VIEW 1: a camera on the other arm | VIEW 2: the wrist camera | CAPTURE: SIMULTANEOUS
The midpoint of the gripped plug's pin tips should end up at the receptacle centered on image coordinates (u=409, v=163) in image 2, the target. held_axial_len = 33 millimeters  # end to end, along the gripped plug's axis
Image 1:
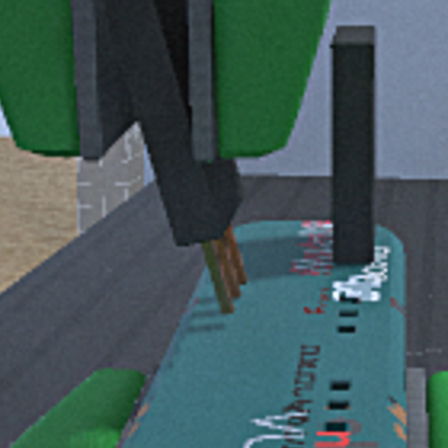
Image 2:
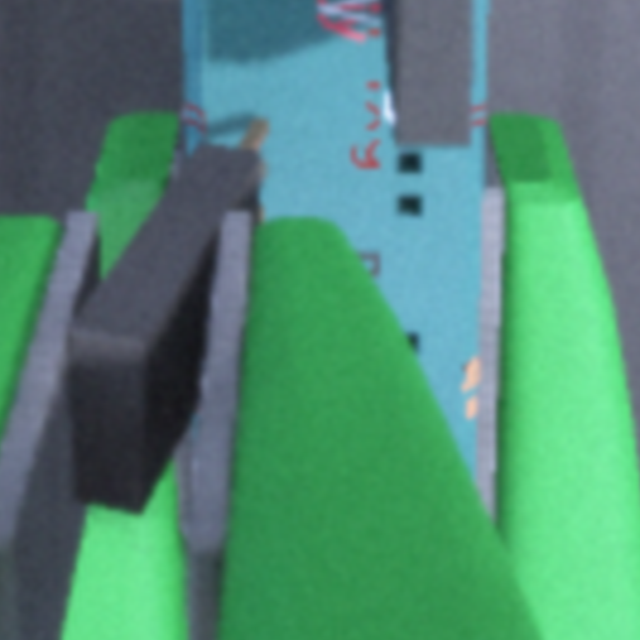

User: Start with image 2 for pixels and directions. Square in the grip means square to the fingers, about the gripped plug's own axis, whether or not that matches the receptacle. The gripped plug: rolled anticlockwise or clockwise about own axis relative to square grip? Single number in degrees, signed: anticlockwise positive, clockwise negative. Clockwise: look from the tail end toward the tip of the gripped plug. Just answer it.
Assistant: -3

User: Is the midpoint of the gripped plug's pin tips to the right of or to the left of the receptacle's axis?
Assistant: left

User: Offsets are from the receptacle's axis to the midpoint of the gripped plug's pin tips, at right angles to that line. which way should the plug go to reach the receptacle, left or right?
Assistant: right

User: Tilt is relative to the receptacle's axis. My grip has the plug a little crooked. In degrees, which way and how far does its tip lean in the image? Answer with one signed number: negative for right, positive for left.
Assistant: -14°

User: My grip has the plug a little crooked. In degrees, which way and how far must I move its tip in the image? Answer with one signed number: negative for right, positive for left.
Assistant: 14°

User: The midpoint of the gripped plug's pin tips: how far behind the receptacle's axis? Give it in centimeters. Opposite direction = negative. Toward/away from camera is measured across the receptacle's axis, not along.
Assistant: -0.05

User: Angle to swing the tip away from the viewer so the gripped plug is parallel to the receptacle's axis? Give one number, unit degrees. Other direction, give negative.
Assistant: 1
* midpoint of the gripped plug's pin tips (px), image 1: (235, 297)
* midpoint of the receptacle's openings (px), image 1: (347, 312)
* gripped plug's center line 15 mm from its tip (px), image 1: (193, 154)
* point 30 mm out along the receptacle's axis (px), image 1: (345, 8)
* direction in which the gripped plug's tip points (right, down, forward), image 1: [0.24, 0.94, 0.25]
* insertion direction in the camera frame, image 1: [0.00, 0.97, 0.24]
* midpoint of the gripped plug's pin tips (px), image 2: (260, 167)
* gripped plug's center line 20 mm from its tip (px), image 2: (174, 309)
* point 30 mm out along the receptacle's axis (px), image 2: (435, 396)
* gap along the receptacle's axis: 0.14 cm
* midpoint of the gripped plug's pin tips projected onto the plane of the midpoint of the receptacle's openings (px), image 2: (261, 159)
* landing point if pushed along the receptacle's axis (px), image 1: (235, 310)
